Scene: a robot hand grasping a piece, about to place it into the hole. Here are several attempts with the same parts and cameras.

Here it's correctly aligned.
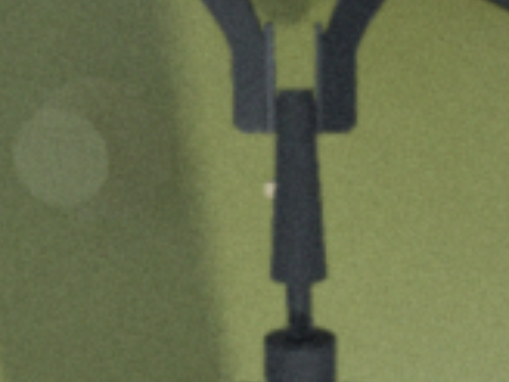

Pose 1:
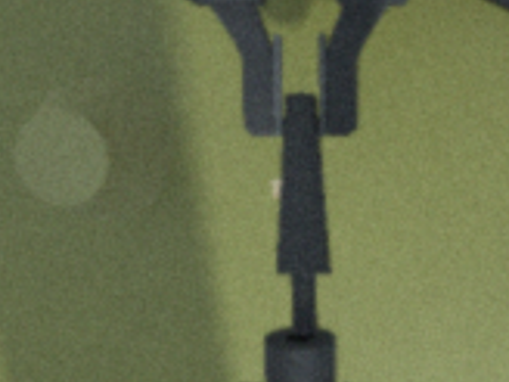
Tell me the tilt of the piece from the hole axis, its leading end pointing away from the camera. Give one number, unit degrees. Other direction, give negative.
-16.0

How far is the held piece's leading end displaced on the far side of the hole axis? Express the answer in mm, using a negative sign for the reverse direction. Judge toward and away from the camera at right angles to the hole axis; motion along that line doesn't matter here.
-0.4
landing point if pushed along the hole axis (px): (304, 337)
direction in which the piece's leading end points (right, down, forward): [0.02, 1.00, -0.07]
